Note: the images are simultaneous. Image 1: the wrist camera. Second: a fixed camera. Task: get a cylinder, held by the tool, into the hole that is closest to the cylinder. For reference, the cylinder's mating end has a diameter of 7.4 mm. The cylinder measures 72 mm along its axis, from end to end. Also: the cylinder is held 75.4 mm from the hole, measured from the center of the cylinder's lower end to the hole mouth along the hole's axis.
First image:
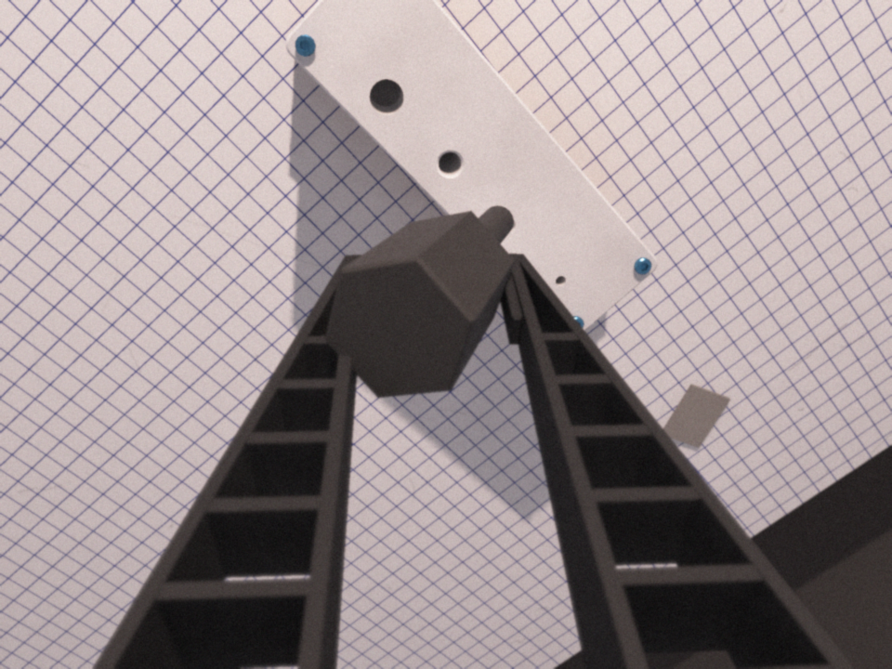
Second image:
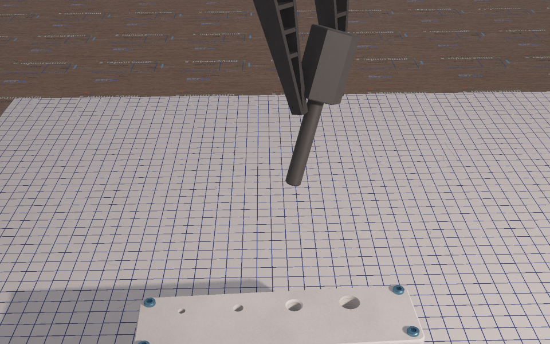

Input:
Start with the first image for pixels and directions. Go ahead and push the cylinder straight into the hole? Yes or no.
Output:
No. Tilt the cylinder's rear end 20.8° to the right and 2.6° toward the bottom of the picture, pivoting on its tip. Shift the cylinder 3 mm to the left and 1 mm toward the bottom of the picture. Then push it straight in.
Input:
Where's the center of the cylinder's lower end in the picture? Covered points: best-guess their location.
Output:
[498, 220]
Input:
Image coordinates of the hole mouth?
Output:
[450, 164]
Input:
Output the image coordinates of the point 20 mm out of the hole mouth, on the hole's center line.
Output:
[457, 176]
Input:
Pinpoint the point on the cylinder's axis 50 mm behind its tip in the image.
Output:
[440, 283]
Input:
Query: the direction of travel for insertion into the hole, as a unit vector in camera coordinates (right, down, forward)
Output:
[-0.09, -0.41, 0.91]
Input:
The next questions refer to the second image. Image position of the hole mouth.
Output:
[294, 305]
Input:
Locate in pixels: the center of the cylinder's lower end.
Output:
[292, 184]
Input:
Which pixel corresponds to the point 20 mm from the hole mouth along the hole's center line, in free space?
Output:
[294, 274]
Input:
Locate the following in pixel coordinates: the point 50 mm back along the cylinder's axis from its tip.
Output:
[322, 79]
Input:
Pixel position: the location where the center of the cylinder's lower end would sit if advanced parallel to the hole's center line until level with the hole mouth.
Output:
[291, 309]
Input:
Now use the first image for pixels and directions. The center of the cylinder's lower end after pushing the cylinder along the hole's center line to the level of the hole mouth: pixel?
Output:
[459, 161]
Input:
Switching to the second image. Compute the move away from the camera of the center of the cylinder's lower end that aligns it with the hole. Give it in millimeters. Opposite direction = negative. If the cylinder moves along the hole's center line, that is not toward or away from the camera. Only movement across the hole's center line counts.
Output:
3
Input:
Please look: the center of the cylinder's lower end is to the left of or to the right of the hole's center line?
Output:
Left
